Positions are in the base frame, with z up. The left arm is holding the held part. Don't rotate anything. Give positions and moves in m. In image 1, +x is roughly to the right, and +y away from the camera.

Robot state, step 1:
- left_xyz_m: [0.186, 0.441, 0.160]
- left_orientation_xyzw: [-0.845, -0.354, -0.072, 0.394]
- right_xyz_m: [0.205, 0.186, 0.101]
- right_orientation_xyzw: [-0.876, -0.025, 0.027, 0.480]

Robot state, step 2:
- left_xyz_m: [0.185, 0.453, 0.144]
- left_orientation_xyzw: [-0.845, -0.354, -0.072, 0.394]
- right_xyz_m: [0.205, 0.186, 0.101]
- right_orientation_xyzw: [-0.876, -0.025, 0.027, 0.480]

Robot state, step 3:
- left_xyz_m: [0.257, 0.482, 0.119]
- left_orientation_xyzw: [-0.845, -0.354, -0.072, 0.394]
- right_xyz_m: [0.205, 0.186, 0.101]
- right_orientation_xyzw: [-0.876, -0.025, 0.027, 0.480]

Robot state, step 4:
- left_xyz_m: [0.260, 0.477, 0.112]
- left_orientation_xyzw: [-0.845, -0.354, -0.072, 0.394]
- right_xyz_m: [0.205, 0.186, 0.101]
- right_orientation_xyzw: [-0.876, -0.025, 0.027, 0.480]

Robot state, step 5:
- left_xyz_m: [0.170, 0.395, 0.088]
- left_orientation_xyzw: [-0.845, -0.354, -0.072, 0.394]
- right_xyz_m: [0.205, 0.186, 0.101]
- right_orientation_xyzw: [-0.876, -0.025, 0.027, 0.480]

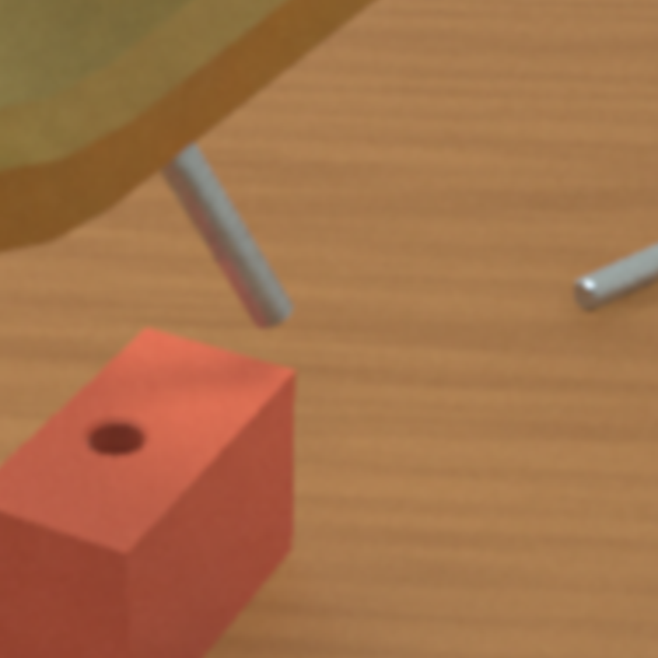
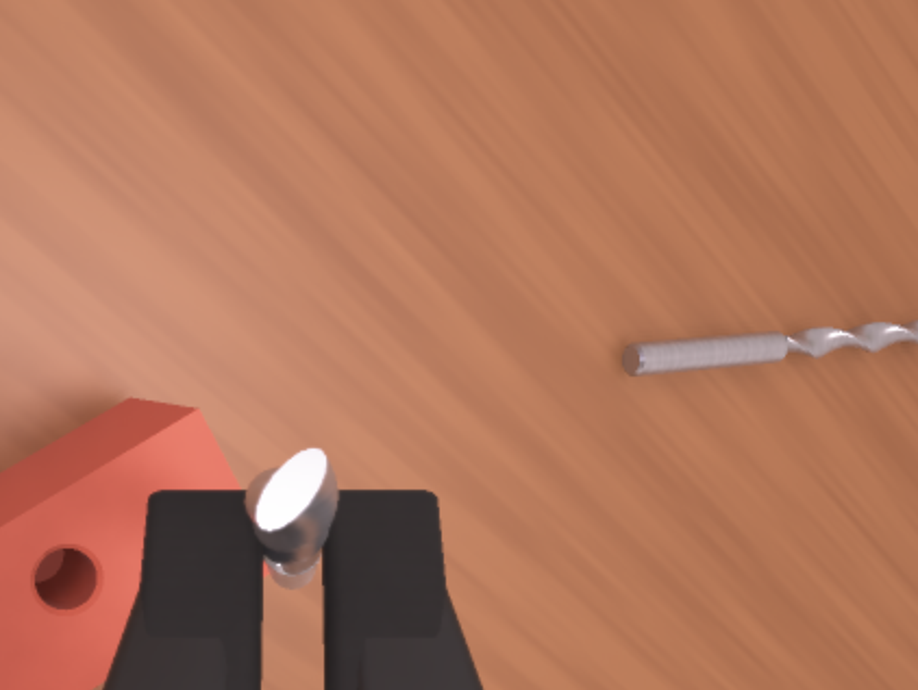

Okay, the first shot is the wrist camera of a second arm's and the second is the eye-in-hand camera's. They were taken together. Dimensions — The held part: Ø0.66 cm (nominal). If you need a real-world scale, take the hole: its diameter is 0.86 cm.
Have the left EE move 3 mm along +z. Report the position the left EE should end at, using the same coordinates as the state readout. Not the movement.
[0.170, 0.395, 0.091]
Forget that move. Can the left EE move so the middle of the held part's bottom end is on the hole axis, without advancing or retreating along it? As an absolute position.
[0.147, 0.377, 0.088]
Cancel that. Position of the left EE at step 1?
[0.186, 0.441, 0.160]
